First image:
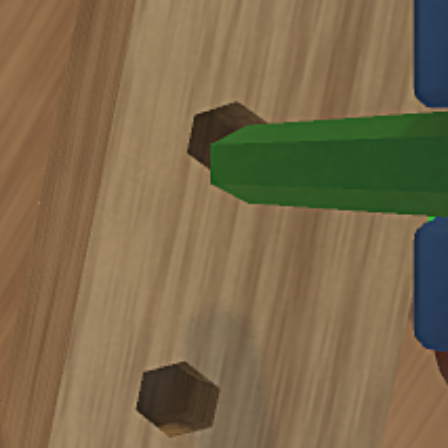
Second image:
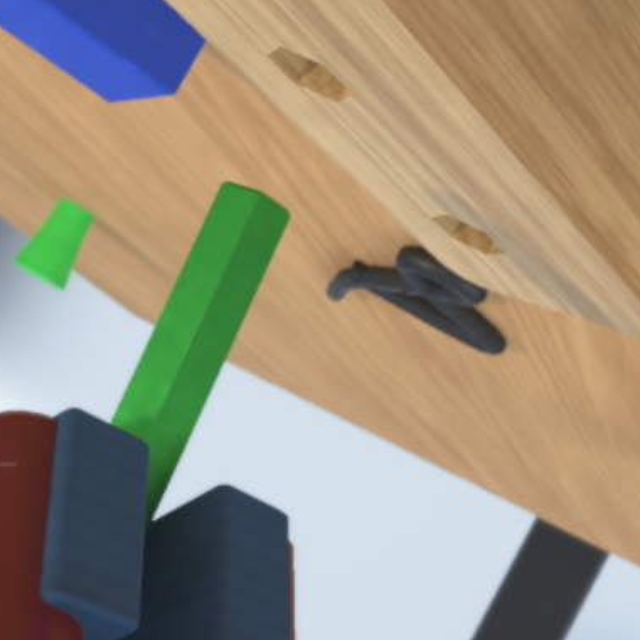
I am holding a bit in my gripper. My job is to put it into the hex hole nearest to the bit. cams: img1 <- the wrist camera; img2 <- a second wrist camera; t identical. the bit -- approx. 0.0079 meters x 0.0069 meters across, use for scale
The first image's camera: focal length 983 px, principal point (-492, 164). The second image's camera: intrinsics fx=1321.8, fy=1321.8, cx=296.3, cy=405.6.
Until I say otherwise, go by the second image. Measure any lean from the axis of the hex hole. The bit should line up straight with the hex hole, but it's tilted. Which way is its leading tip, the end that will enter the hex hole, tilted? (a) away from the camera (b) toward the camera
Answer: a

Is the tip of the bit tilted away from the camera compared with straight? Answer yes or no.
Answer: yes

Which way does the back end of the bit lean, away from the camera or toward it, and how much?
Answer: Toward the camera, 4 degrees.

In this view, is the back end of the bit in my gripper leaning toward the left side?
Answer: No

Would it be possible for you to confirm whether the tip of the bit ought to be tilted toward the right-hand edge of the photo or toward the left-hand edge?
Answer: It ought to be tilted toward the right-hand edge.

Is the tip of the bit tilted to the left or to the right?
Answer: The tip is tilted to the left.

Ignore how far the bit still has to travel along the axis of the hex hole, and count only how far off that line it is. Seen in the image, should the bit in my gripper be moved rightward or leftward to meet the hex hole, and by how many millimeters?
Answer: Leftward, 1 mm

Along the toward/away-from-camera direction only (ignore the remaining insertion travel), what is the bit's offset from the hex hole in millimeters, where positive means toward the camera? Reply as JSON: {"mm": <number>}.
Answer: {"mm": -4}

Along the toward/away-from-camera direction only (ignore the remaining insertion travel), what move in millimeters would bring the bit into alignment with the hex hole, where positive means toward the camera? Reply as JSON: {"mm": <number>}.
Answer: {"mm": 4}

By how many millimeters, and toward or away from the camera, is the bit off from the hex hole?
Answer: 4 mm away from the camera.
